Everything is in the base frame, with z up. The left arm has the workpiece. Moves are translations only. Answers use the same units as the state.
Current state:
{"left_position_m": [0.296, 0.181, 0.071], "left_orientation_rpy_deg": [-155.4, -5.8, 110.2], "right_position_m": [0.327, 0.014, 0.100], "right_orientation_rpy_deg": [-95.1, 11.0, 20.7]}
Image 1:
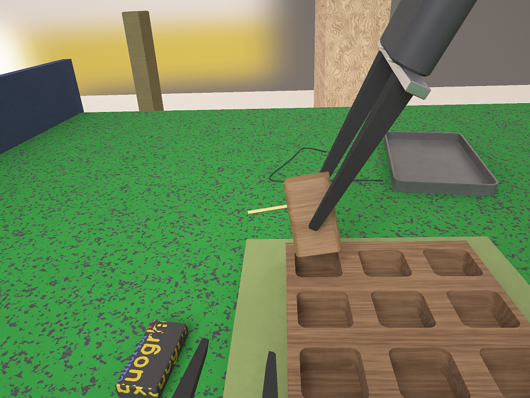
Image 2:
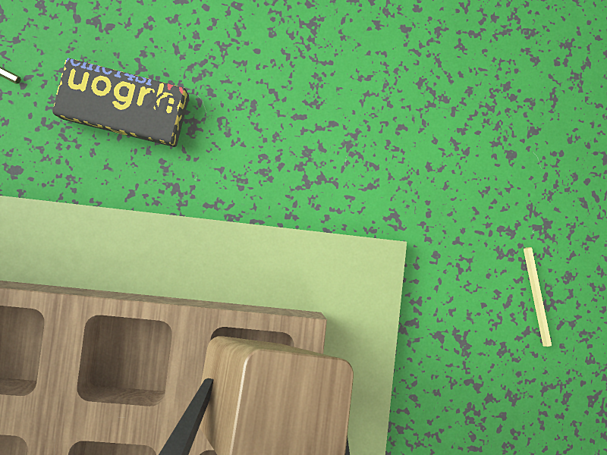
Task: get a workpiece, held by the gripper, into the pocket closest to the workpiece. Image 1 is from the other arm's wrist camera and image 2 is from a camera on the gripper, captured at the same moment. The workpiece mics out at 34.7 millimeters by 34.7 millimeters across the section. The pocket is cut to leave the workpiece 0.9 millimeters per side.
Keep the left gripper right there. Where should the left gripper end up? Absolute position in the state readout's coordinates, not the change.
[0.296, 0.181, 0.071]
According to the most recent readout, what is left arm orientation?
[-155.4, -5.8, 110.2]
